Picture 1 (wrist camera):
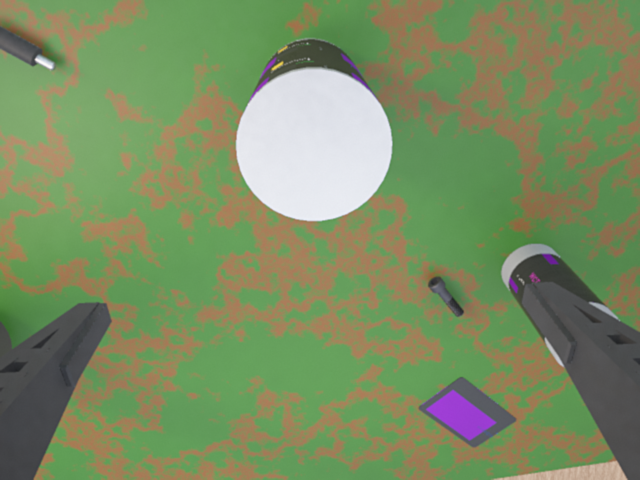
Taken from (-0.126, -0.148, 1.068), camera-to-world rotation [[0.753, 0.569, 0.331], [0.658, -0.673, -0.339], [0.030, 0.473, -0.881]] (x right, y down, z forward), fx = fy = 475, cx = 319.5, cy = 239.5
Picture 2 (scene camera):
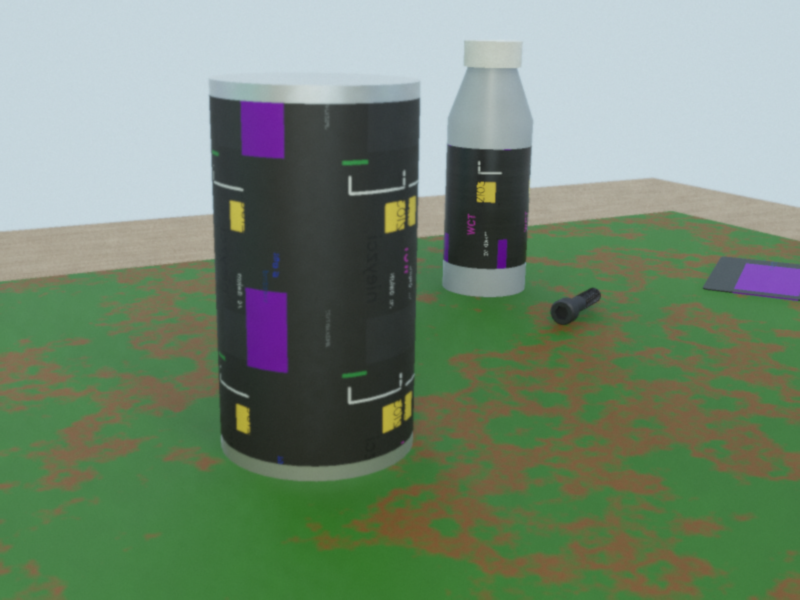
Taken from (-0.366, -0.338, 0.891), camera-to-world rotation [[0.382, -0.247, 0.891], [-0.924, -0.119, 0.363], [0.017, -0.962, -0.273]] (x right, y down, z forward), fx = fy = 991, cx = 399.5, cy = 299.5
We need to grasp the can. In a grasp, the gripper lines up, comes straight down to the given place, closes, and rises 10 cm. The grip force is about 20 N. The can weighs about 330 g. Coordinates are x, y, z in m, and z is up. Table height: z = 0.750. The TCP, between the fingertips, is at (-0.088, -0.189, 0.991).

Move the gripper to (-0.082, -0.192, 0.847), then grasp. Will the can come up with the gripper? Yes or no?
Yes
